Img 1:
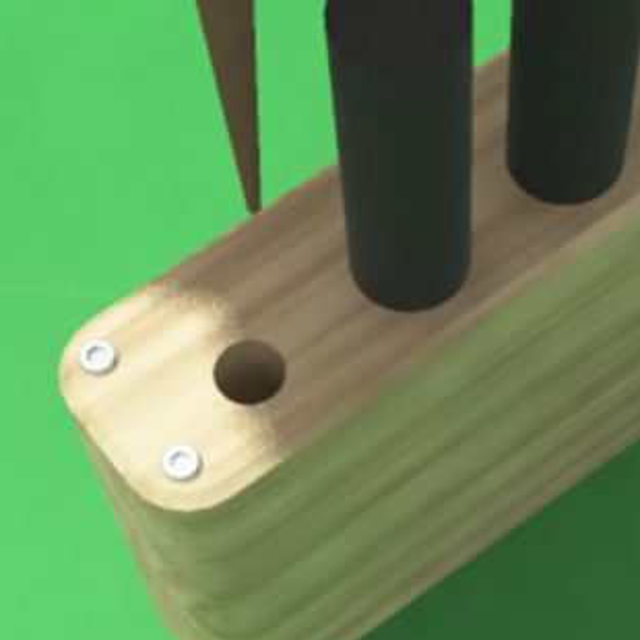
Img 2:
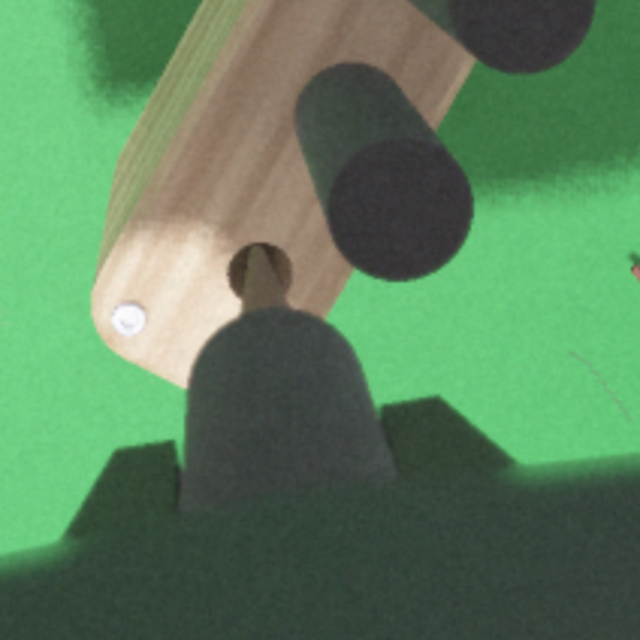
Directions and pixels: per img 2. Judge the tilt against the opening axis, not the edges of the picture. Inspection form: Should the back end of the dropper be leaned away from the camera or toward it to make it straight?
The back end should be leaned 4° away from the camera.
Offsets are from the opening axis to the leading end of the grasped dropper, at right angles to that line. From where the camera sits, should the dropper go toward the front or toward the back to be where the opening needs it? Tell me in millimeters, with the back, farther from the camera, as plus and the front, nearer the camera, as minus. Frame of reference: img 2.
+8.5 mm
